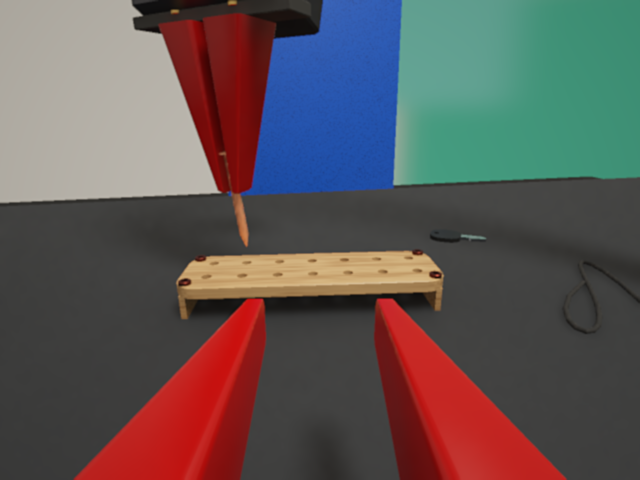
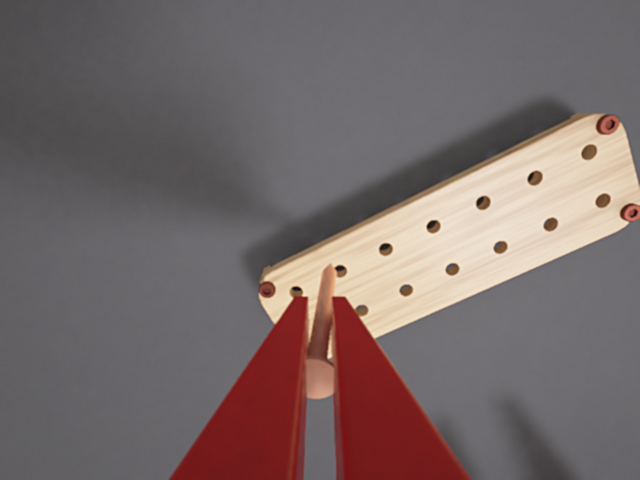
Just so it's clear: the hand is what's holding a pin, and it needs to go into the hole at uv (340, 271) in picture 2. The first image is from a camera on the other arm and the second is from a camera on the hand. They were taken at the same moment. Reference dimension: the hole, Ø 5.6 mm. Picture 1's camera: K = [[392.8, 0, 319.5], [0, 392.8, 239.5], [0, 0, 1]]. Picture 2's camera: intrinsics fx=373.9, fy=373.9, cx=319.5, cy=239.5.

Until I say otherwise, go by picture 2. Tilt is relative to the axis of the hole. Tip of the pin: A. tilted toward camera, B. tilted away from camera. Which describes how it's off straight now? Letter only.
A

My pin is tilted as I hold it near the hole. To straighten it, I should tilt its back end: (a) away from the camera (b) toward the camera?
b

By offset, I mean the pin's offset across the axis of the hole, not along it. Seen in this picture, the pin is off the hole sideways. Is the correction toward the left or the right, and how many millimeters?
Toward the right, 3.2 mm

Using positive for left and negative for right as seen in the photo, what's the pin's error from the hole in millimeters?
+3.2 mm

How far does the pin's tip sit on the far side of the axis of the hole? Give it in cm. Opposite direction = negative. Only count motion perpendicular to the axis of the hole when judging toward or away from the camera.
-0.65

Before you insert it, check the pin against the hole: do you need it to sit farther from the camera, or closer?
Farther

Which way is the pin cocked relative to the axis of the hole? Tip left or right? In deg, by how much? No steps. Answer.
right, 6°

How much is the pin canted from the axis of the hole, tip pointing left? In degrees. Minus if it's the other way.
-6
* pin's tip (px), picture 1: (246, 246)
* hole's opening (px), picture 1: (246, 262)
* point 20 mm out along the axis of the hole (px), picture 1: (244, 229)
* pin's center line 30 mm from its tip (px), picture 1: (236, 197)
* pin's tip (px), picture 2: (330, 263)
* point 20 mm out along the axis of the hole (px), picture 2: (343, 295)
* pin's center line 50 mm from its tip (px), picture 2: (316, 361)
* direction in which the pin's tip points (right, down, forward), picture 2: [0.09, -0.39, 0.92]
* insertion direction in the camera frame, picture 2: [0.00, -0.32, 0.95]
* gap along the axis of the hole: 0.76 cm
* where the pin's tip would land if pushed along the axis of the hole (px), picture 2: (330, 256)
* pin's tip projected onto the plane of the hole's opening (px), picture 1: (247, 258)

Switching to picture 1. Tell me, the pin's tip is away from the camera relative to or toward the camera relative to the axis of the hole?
away

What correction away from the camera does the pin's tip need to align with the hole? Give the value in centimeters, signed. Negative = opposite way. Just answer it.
-0.73

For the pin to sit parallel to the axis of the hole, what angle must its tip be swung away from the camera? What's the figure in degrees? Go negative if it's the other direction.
0

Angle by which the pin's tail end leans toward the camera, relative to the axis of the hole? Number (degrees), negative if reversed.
0
